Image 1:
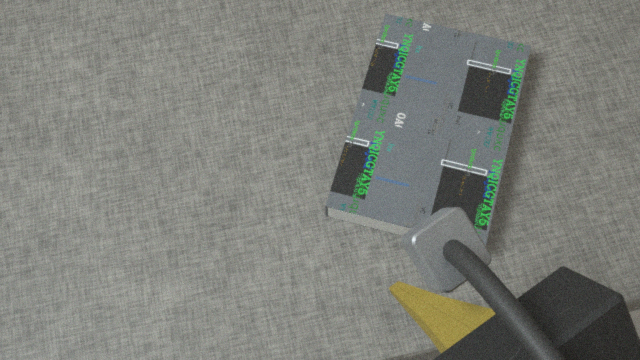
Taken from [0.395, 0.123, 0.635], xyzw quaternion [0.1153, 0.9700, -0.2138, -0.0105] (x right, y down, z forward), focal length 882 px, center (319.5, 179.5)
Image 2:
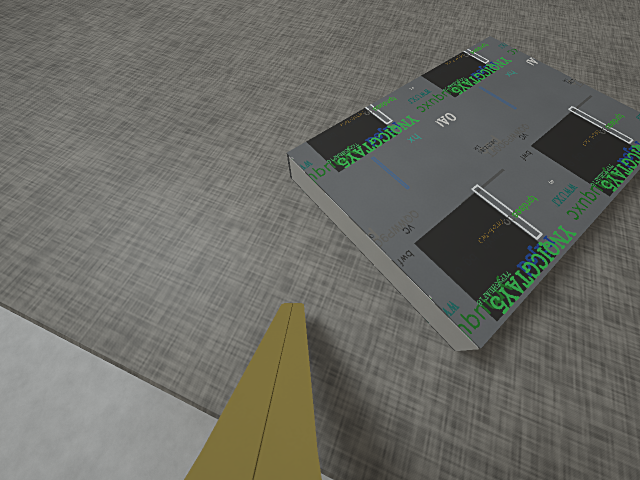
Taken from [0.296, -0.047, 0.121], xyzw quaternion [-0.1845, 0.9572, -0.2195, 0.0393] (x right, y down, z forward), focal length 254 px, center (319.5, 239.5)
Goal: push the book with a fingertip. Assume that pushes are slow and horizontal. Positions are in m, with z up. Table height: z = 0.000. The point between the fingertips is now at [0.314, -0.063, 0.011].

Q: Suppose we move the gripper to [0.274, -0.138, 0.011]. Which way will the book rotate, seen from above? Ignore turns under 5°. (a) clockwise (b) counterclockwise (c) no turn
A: c
